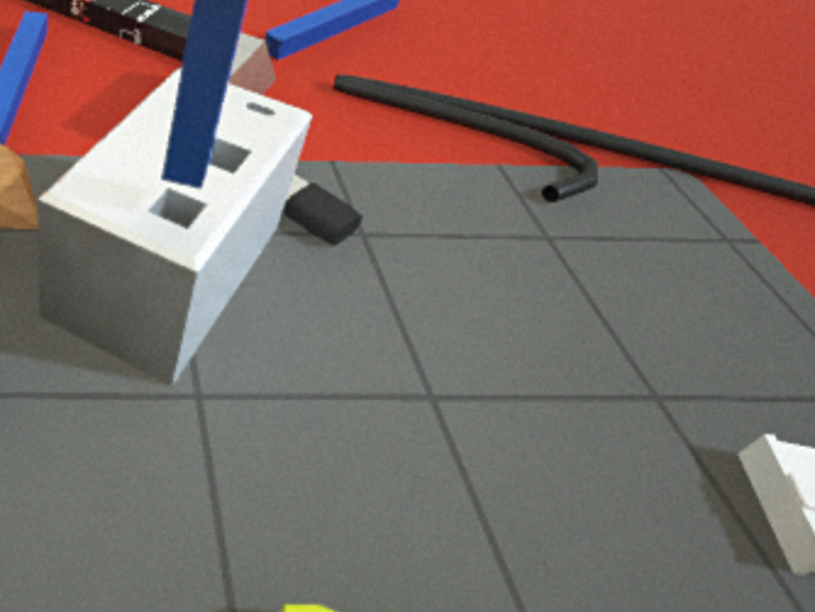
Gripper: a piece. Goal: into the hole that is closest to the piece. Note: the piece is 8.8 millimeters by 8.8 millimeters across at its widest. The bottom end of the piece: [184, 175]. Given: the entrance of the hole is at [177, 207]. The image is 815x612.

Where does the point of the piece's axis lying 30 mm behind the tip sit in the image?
[212, 41]

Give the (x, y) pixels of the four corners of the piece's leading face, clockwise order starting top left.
[170, 162], [205, 170], [199, 189], [163, 180]

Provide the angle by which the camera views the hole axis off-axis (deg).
49.4 degrees

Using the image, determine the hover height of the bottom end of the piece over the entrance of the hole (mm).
8.8 mm

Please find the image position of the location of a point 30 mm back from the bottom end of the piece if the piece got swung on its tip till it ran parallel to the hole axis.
[207, 47]

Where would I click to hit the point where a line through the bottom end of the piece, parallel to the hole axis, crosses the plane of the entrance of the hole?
[179, 206]

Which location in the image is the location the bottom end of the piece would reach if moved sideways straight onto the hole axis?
[183, 176]

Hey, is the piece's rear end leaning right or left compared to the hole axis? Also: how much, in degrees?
right, 1.4 degrees

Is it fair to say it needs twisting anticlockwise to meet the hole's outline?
No

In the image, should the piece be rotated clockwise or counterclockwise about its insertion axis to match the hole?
clockwise

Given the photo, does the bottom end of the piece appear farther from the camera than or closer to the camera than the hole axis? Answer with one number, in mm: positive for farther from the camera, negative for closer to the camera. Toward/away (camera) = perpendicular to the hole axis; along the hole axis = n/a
0.5

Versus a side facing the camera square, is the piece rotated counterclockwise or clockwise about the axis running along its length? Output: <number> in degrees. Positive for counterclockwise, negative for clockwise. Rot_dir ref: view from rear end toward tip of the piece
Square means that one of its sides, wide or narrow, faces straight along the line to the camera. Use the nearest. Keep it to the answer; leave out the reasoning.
-3.7

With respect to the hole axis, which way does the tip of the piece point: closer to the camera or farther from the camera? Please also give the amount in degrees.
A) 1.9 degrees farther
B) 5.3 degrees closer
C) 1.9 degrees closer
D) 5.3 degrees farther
B

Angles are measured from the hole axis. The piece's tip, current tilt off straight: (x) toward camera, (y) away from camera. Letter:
x

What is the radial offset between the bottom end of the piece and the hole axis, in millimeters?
0.6 mm
